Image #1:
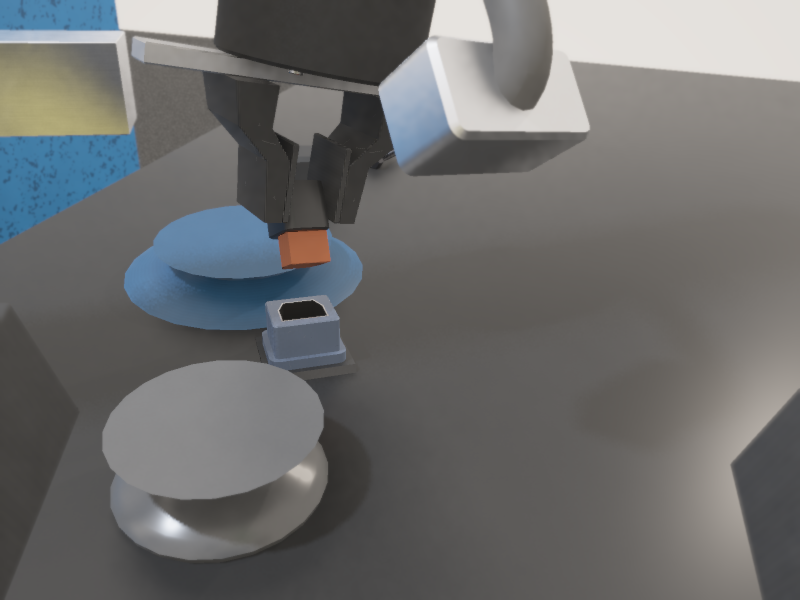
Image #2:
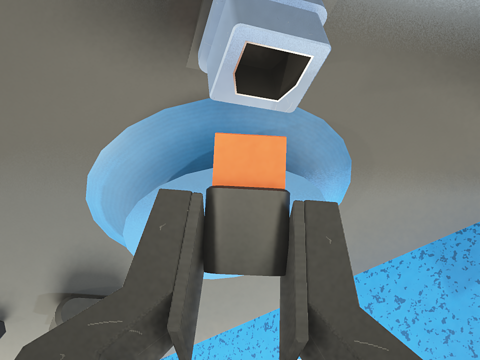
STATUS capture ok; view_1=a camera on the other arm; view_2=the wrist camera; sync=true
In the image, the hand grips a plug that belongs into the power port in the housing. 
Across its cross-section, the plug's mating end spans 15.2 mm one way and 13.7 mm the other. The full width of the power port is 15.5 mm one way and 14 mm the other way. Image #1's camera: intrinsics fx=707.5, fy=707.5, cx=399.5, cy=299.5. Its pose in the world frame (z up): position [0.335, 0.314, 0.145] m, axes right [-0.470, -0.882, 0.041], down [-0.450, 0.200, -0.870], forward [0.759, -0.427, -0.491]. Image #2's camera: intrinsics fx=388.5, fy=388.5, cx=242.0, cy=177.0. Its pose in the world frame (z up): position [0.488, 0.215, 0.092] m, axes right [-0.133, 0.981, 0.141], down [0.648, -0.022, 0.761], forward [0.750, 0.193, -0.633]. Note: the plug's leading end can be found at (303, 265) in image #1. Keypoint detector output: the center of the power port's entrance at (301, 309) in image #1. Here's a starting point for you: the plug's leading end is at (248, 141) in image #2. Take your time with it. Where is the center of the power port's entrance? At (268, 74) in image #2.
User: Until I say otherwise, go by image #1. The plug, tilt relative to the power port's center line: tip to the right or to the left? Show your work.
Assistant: Tip at (303, 265)
20 mm back along its center line: (296, 211)
If it were straight, that would be at (300, 212)
The difference has a component of 4.8 px to the left
At about 2.85 px/mm, that's 4.8 / 2.85 = 1.7 mm
Its back end leans asin(1.7 / 20) = 5° that way, so its tip points to the right
Answer: right

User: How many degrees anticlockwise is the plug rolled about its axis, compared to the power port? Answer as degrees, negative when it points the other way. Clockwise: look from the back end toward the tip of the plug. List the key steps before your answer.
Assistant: Across its tip, its midline runs from (283, 267) to (322, 264)
Matched to the power port, that would run from (282, 268) to (324, 263)
So it's rolled about 17° anticlockwise
Answer: +17

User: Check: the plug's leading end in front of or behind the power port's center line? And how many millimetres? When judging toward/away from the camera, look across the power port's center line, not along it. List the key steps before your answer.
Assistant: Image #1: tip at (303, 265), power port at (301, 309)
Image #2: tip at (248, 141), power port at (268, 74)
Let g be the gap along the axis, d the offset away from image #1's camera, and s the offset to the right in image #1
s ≈ 1.4 mm
In image #1 it looks 15.8 mm out along the axis: 0.9 g + 0.43 d = 15.8
In image #2 it looks -7.7 mm across the axis (right is positive): -0.66 d - 0.75 s = -7.7
Solving: g = 12.7 mm, d = 10.1 mm
Answer: behind, 10.1 mm

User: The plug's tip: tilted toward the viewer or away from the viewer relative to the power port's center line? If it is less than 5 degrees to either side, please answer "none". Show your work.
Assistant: If it were straight, the plug would be seen about 68° from end-on
It's seen about 96° from end-on
Its back end leans 96 - 68 = 28° away from the viewer, so its tip points toward the viewer
Answer: toward
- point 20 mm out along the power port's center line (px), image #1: (299, 257)
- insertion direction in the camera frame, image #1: [-0.01, 0.91, 0.42]
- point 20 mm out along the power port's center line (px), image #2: (283, 140)
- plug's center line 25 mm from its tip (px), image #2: (244, 252)
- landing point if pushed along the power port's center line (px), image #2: (242, 102)
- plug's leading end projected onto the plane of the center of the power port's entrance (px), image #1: (304, 297)

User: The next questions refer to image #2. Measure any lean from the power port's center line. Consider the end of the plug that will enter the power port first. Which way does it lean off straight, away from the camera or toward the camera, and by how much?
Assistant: Toward the camera, 26°

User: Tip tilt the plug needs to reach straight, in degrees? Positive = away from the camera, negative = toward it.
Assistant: +26°

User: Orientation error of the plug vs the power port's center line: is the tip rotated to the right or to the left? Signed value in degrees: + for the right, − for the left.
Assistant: +13

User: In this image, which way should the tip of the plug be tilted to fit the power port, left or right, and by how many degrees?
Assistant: Left, 13 degrees
